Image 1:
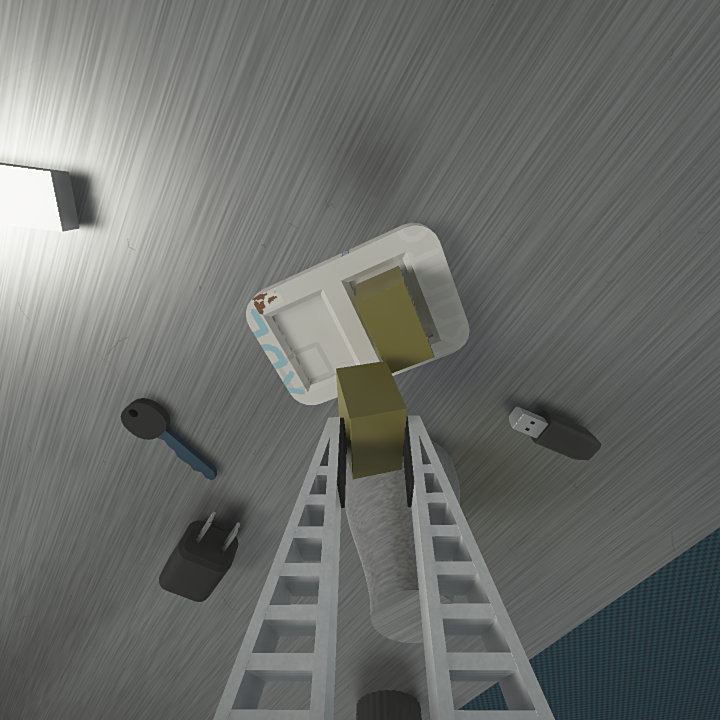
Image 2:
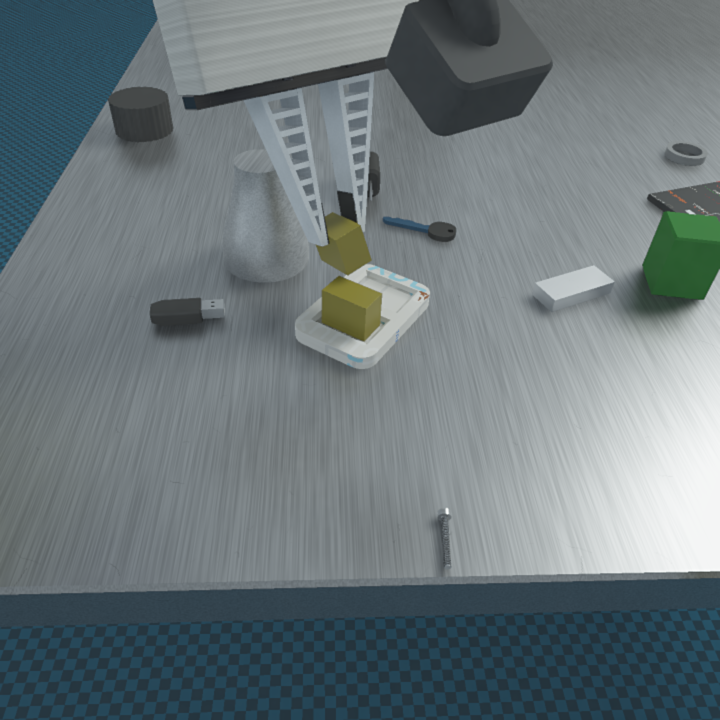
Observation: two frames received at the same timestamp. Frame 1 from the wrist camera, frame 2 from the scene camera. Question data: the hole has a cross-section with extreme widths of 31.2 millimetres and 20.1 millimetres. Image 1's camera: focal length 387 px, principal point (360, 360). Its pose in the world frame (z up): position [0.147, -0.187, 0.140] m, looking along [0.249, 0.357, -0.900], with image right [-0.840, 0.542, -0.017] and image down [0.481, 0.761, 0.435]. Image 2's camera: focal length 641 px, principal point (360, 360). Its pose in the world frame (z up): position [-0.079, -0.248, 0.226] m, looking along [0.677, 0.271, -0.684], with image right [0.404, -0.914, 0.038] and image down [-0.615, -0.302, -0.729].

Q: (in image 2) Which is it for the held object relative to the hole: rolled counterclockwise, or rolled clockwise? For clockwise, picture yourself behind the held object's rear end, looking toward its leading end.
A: Clockwise
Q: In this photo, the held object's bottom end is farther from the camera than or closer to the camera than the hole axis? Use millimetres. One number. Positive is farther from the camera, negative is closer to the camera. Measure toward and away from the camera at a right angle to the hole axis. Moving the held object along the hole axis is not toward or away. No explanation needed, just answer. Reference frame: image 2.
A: -2.2
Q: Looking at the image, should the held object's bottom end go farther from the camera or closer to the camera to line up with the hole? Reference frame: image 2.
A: Farther
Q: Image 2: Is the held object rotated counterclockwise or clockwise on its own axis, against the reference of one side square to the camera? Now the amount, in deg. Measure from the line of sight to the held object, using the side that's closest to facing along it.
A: Counterclockwise, 24°
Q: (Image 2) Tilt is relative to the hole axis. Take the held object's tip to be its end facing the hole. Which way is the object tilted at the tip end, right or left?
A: Right
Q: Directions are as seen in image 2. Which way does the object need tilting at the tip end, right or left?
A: Left
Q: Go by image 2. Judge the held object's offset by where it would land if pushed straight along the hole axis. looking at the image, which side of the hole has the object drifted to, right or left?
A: left
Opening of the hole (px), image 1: (314, 344)
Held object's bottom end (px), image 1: (361, 395)
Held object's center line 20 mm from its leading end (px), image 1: (376, 441)
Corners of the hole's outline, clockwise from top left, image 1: (270, 318), (320, 296), (356, 368), (310, 386)
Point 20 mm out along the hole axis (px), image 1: (307, 368)
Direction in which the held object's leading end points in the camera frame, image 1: [-0.22, -0.60, 0.77]
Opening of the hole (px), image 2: (381, 290)
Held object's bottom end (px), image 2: (346, 260)
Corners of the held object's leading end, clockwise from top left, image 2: (321, 260), (344, 246), (372, 260), (348, 276)
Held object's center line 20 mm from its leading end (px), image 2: (335, 228)
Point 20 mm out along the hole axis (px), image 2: (383, 261)
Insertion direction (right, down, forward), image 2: [-0.04, 0.73, 0.68]
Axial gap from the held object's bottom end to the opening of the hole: 20.4 mm
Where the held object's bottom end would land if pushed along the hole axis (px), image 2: (345, 291)
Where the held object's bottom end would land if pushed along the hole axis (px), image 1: (362, 367)
